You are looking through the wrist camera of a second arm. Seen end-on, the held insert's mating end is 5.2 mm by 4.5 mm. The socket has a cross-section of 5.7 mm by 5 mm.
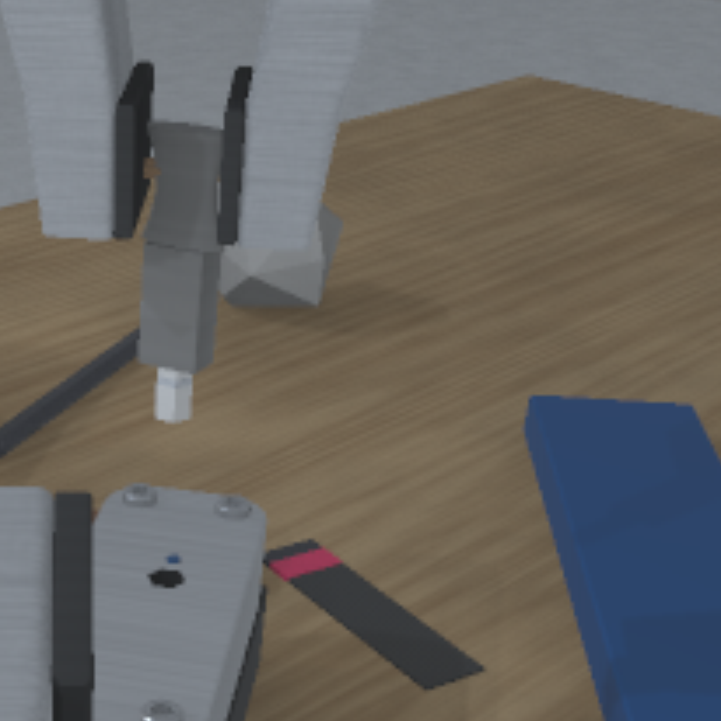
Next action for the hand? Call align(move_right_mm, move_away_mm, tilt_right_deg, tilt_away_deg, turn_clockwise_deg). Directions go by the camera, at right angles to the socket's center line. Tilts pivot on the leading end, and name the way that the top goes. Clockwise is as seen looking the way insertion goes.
align(0.4, 1.9, 0, -3, -16)
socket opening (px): (166, 578)
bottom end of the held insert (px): (172, 415)
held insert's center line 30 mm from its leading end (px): (186, 181)
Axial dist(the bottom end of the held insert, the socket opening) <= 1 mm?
no
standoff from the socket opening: 2.6 cm
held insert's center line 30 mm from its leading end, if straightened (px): (184, 184)
